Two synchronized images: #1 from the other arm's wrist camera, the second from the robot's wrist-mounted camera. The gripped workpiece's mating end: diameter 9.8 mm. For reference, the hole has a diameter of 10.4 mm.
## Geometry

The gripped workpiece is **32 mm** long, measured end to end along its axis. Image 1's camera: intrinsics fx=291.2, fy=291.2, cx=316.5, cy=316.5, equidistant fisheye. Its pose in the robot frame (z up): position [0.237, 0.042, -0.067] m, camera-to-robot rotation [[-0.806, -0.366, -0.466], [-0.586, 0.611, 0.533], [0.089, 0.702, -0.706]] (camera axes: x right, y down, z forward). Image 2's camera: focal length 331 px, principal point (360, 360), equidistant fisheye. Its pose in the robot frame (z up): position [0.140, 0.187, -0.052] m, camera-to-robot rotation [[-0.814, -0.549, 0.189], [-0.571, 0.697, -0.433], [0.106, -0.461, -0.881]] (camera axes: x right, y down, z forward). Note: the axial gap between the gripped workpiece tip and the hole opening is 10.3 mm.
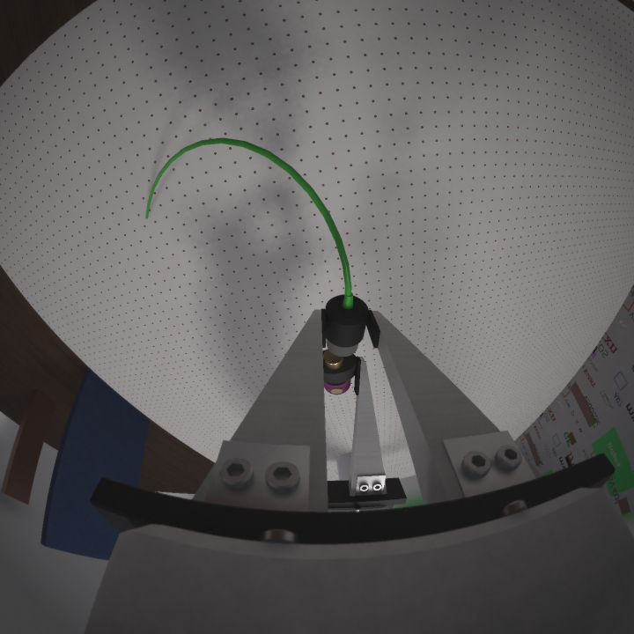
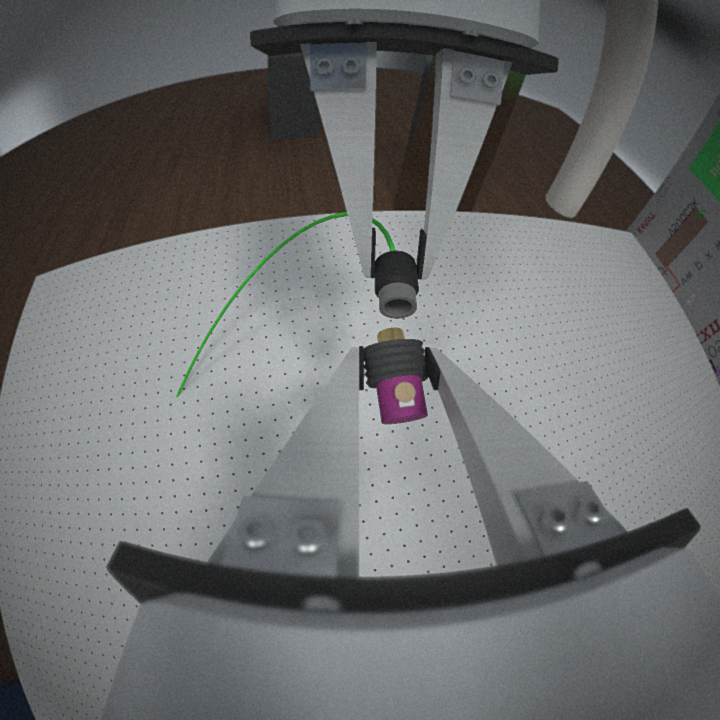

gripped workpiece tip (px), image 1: (333, 355)
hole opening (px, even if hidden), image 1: (342, 343)
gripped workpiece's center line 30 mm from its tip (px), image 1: (336, 380)
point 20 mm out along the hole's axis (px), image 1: (338, 368)
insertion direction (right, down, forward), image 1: [0.02, -0.70, -0.72]
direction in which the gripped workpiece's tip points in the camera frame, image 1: [-0.11, -0.60, -0.79]
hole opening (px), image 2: (398, 308)
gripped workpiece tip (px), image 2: (390, 333)
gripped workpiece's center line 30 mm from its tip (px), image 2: (403, 414)
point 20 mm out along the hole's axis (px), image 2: (401, 355)
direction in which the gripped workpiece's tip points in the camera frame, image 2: [-0.13, -0.94, 0.32]
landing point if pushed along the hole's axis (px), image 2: (388, 309)
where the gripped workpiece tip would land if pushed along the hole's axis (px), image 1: (334, 341)
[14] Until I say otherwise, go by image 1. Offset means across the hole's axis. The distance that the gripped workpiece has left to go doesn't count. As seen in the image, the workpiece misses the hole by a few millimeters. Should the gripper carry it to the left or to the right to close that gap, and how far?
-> To the right, 3.5 mm
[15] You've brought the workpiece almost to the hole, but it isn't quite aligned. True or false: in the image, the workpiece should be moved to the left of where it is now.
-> False
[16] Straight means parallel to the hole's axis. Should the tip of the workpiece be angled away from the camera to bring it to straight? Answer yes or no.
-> yes
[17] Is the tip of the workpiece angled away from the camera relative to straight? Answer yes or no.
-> no
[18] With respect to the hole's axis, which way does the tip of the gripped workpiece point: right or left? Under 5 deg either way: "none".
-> left
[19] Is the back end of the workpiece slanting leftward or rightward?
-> It slants rightward.
